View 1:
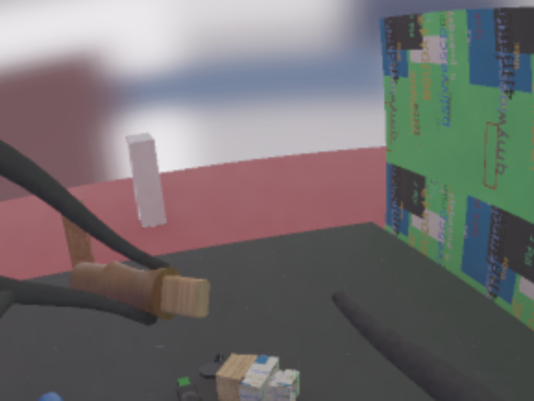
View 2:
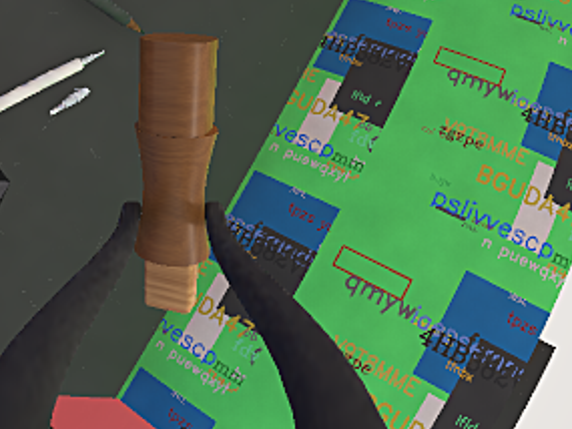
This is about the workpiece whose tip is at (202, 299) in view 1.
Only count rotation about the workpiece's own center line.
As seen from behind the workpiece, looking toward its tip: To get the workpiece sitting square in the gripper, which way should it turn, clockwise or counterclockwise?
counterclockwise

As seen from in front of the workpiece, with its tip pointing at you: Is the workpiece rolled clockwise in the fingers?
no

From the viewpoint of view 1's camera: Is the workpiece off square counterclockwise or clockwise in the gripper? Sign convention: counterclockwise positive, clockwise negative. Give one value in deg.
+20

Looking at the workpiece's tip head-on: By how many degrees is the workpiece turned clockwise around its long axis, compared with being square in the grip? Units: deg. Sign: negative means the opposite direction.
-20
